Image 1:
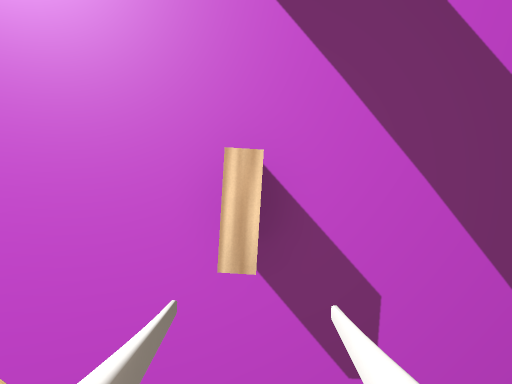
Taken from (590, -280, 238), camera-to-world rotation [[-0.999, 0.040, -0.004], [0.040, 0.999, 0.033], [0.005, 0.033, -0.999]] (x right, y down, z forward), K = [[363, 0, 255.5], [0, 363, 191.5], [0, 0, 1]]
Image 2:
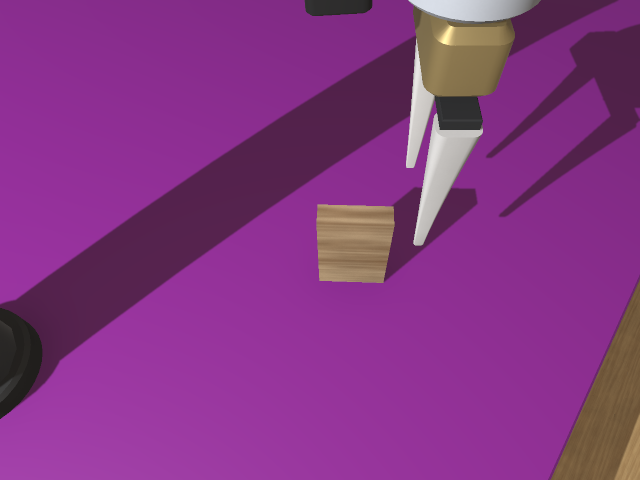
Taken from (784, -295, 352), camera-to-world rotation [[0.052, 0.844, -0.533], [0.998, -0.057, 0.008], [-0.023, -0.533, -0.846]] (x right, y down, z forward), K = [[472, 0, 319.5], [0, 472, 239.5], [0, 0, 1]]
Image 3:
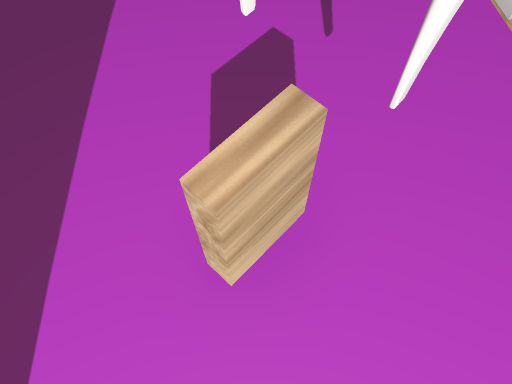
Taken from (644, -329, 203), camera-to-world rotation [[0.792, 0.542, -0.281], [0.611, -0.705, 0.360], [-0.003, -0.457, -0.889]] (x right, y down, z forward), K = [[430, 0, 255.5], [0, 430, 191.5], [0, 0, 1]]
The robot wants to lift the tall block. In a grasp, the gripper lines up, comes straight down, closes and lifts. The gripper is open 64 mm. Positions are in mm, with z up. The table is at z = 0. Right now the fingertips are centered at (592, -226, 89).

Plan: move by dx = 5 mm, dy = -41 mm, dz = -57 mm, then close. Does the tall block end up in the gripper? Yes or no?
Yes

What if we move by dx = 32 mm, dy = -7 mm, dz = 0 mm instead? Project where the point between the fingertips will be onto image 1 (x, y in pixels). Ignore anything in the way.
(176, 295)

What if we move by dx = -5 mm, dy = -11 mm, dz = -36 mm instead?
(263, 261)

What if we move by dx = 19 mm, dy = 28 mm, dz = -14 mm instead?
(215, 360)

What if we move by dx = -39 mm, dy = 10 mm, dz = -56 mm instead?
(322, 289)

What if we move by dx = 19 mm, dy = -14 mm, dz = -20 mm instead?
(213, 266)

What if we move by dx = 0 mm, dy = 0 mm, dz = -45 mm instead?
(254, 279)

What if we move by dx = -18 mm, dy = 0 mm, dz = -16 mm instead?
(294, 295)

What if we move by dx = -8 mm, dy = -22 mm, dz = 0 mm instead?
(271, 255)
